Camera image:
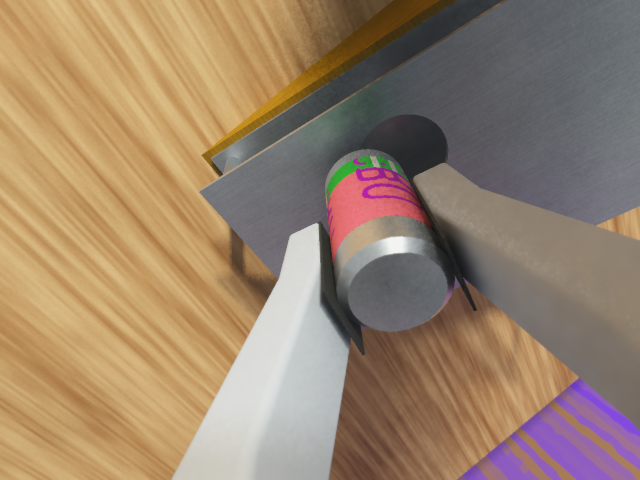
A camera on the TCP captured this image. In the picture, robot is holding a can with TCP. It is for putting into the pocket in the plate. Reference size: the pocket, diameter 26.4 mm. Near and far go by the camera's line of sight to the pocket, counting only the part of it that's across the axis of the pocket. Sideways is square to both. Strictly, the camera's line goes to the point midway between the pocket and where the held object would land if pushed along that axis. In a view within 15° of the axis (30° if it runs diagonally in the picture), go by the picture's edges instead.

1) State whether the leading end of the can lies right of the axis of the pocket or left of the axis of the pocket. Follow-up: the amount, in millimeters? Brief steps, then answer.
Leading end at (364, 185), pocket at (402, 158)
Gap along the axis ≈ 5.9 mm
Pushed straight in, it lands at (361, 175)
Its miss has a component of 44.5 px left
Scale that way ≈ 3.47 px/mm
Offset = 44.5 / 3.47 = 12.8 mm
So: left, 12.8 mm

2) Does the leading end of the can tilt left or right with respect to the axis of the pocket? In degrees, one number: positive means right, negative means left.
-1

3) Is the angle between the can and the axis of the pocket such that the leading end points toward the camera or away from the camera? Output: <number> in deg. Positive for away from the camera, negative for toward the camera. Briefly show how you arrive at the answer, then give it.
Leading end at (364, 185)
30 mm back along its center line: (380, 239)
If it were straight, that would be at (381, 247)
The difference has a component of 7.5 px toward the camera
At about 3.49 px/mm, that's 7.5 / 3.49 = 2.1 mm
Its back end leans asin(2.1 / 30) = 4° that way, so its leading end points away from the camera
So: 4
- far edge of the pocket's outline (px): (414, 194)
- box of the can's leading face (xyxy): [331, 154, 396, 213]
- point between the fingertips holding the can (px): (379, 230)
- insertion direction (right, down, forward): [-0.05, -0.58, 0.81]
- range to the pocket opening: 13.1 cm
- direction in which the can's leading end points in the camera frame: [-0.04, -0.52, 0.85]
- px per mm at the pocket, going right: 3.5
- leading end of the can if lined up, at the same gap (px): (407, 167)
